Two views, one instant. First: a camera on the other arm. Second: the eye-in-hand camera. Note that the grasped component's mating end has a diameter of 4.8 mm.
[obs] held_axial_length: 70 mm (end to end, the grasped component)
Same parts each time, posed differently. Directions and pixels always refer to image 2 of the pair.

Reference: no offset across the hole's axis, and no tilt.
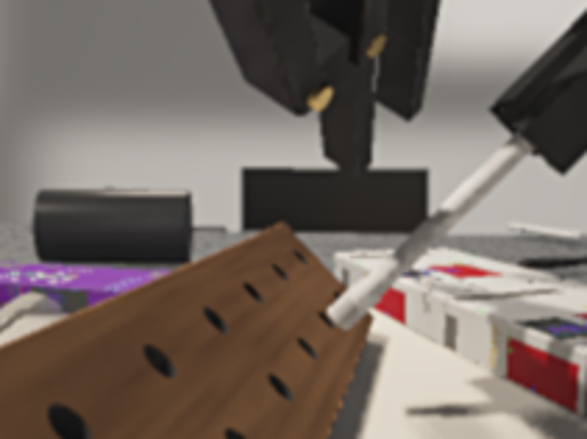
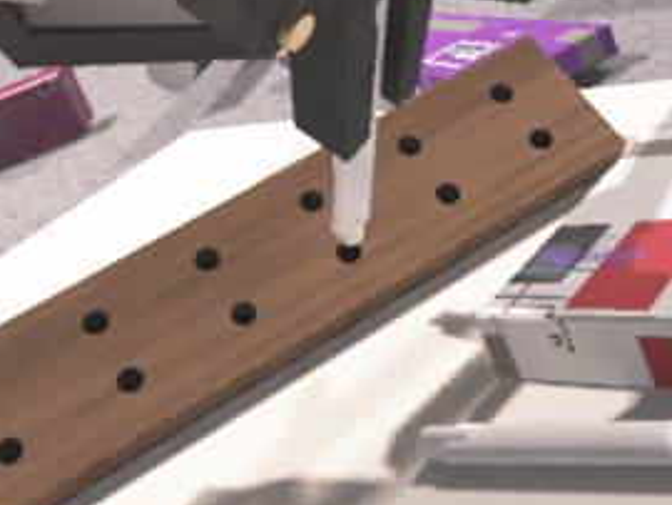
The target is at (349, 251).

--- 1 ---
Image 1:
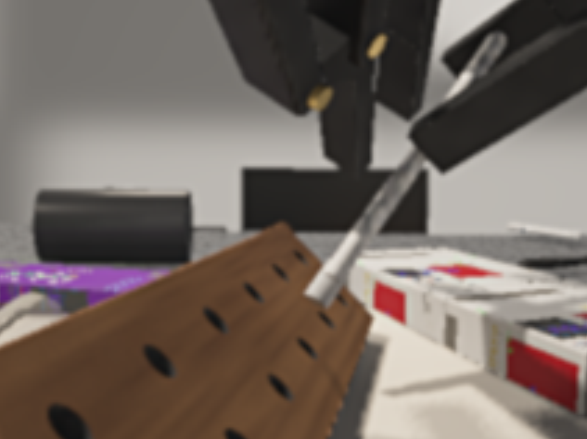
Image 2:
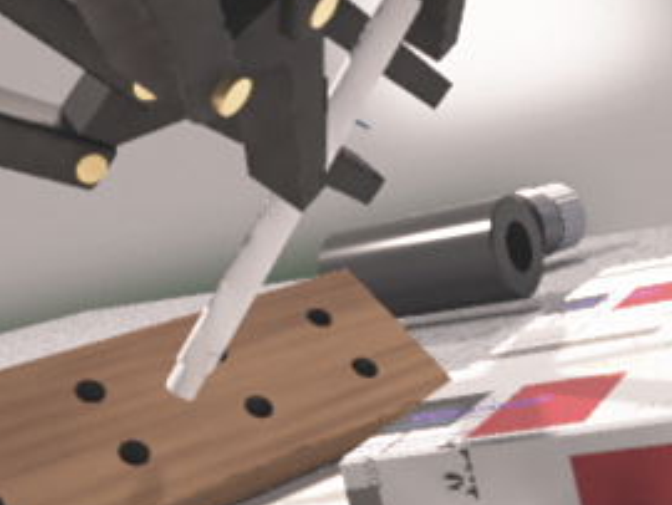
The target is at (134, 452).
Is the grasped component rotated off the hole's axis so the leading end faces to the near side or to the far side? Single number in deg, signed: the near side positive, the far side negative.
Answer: 28

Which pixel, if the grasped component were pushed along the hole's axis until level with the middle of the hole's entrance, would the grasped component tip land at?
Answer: (172, 411)

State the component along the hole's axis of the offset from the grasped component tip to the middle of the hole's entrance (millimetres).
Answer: 4.3 mm

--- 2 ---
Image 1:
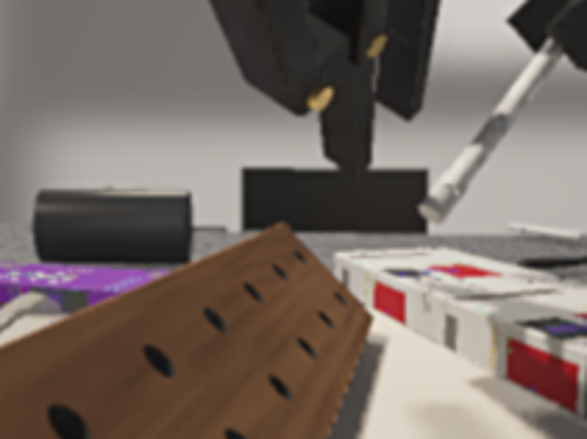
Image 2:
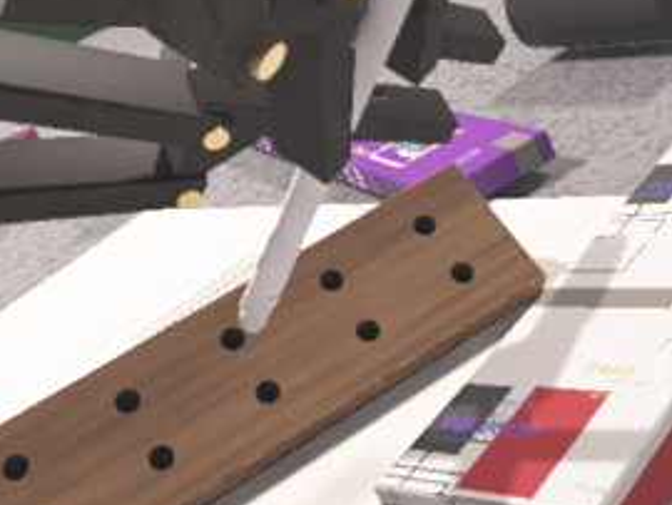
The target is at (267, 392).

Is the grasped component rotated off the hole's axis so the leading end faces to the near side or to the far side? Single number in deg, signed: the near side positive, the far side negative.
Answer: 20

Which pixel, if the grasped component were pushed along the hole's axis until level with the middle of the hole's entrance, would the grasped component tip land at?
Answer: (256, 386)

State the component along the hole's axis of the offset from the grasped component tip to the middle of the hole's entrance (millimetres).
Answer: 30.8 mm

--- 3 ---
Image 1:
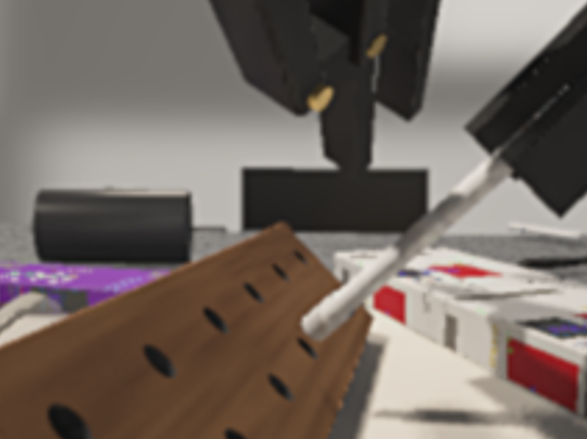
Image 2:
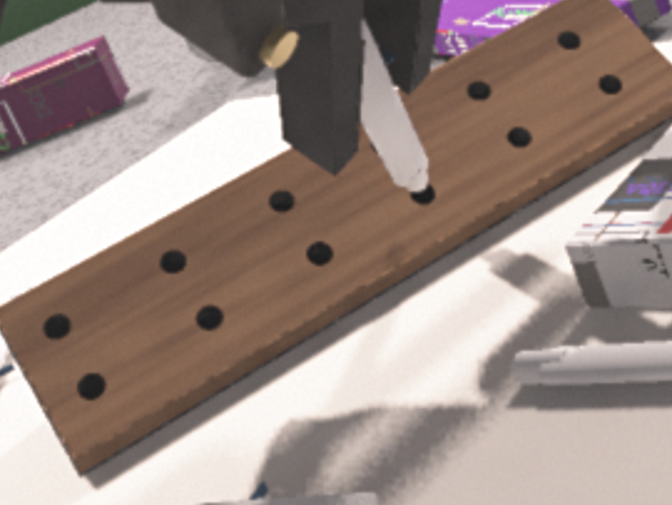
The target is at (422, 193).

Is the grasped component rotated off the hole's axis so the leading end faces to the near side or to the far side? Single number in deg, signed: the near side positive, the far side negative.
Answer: -13

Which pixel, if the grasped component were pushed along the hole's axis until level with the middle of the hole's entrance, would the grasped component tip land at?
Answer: (414, 188)

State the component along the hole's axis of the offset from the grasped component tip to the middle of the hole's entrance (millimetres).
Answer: 3.2 mm
